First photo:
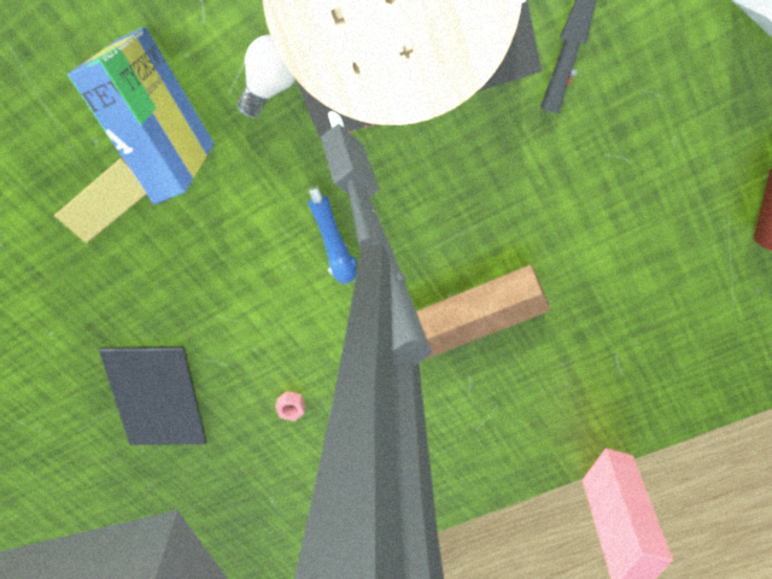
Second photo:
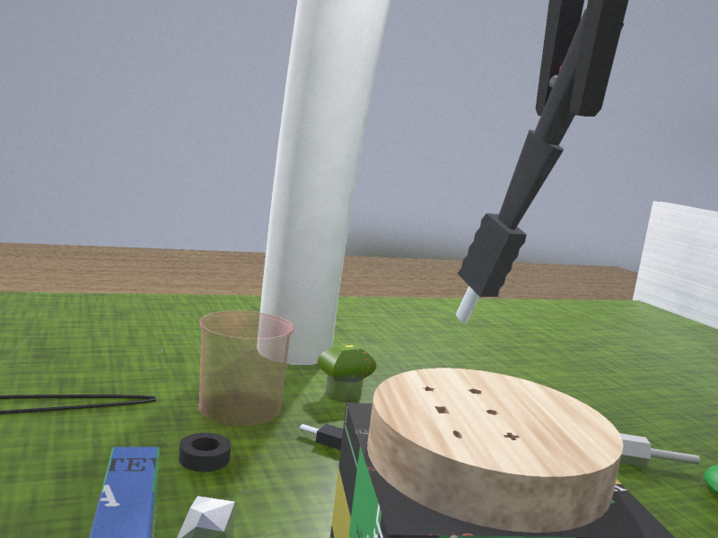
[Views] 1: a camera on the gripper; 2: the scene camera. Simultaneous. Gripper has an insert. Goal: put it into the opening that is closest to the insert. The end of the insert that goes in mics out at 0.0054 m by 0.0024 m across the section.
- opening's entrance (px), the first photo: (356, 69)
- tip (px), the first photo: (335, 117)
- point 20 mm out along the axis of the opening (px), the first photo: (353, 85)
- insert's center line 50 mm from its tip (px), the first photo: (368, 222)
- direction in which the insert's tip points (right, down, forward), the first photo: [-0.23, -0.72, 0.65]
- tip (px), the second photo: (461, 318)
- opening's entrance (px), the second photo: (457, 434)
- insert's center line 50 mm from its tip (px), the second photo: (528, 177)
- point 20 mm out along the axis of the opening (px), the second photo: (466, 378)
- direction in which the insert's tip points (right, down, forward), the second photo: [-0.30, 0.83, 0.47]
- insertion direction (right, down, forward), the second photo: [-0.12, 0.97, 0.20]
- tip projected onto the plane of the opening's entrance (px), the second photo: (442, 436)
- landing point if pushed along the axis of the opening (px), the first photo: (343, 79)
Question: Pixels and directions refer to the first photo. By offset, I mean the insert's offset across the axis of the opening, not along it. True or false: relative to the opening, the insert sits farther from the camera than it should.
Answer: True
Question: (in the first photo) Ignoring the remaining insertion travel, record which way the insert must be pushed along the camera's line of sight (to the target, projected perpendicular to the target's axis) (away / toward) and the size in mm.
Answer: Toward, 4.9 mm
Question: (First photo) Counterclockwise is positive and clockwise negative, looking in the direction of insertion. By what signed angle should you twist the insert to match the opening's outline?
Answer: -22.2°
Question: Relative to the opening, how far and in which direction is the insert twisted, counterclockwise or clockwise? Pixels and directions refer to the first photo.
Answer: It's twisted 22.2° counterclockwise.
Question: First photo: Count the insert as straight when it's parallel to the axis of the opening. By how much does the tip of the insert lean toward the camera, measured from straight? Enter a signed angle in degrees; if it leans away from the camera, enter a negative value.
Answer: 11.7°
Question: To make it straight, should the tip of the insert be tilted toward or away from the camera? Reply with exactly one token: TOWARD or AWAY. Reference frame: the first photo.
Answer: AWAY
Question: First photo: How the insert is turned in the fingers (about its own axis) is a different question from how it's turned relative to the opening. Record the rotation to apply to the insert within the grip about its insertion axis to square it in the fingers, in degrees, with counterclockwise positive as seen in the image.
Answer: -23.8°
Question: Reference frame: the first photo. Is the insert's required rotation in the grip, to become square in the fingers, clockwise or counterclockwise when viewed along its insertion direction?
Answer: Clockwise
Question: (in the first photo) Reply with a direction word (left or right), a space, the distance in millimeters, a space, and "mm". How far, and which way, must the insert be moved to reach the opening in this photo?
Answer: right 3.7 mm
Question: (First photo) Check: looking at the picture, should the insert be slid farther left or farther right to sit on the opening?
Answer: Farther right
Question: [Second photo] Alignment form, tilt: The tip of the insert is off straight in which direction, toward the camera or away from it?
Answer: The tip is off straight by 14.8° away from the camera.
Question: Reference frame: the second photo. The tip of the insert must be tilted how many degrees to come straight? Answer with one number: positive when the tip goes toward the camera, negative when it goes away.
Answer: +14.8°
